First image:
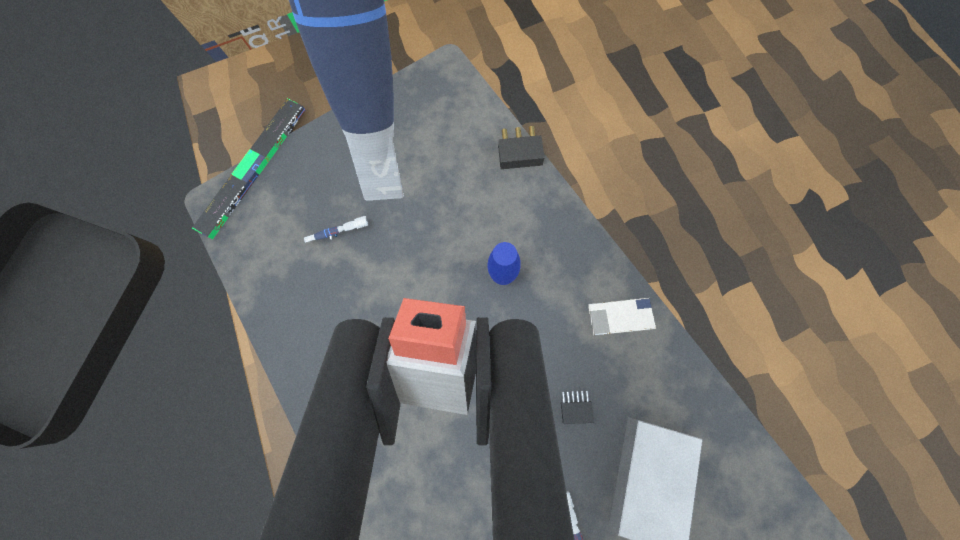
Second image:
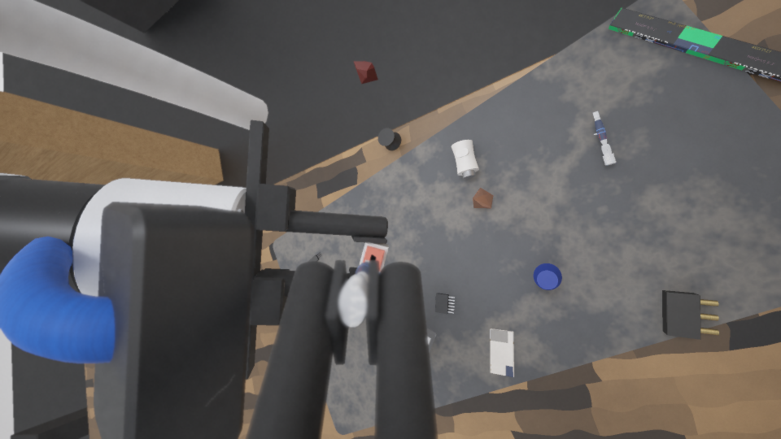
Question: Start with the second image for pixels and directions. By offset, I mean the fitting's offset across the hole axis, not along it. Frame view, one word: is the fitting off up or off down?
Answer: up

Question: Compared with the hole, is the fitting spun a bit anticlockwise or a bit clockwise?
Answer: anticlockwise

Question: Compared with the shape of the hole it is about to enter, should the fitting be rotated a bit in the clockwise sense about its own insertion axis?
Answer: Yes

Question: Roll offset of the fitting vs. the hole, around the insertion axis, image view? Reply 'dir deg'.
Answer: ccw 15
